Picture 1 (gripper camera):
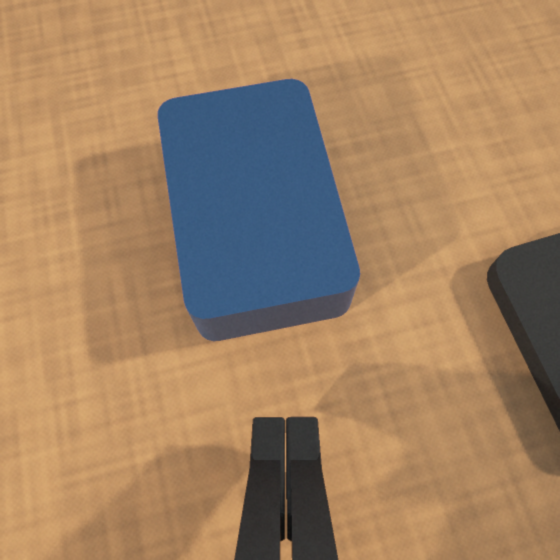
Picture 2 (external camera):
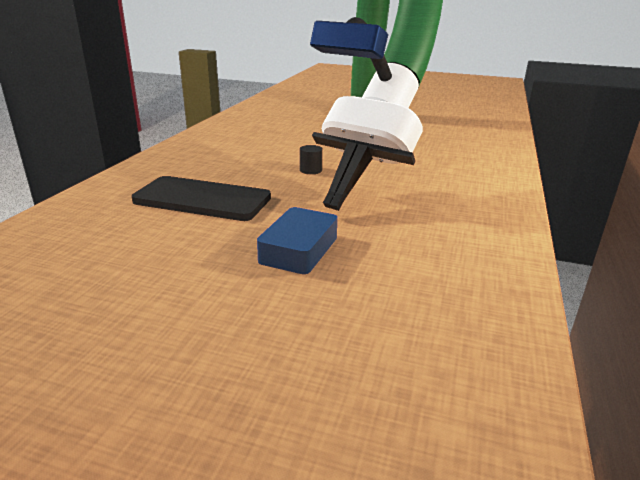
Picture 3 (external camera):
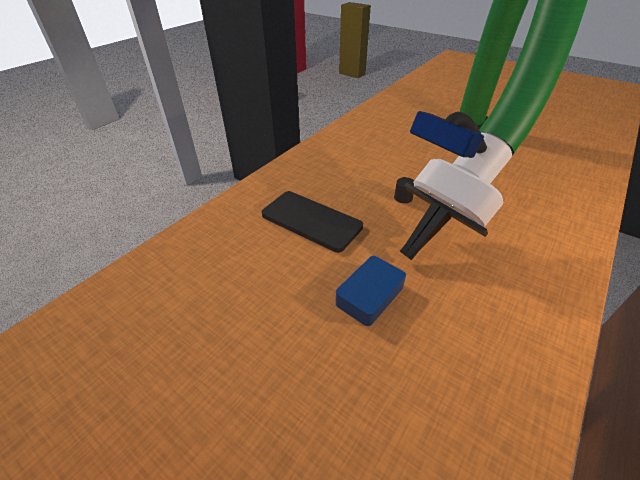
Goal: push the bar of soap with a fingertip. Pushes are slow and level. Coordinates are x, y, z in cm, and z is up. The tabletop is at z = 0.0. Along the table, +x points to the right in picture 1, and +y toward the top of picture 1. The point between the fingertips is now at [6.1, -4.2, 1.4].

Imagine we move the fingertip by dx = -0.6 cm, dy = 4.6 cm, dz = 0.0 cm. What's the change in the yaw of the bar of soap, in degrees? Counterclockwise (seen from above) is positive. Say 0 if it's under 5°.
0

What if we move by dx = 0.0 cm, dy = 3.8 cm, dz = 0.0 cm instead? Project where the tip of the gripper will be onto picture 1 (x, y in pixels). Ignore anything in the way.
[284, 296]
